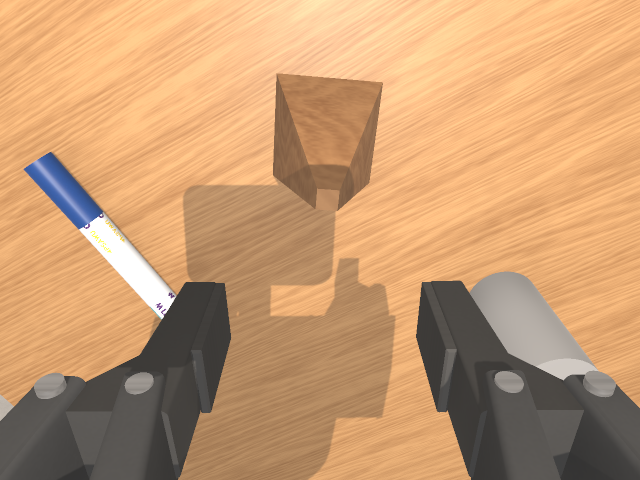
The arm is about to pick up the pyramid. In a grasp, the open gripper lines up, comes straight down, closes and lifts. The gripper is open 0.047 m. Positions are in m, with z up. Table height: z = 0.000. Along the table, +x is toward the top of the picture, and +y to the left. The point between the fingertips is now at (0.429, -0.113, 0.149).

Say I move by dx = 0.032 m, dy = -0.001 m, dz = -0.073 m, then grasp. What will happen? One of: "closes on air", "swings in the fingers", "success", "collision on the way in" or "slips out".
closes on air
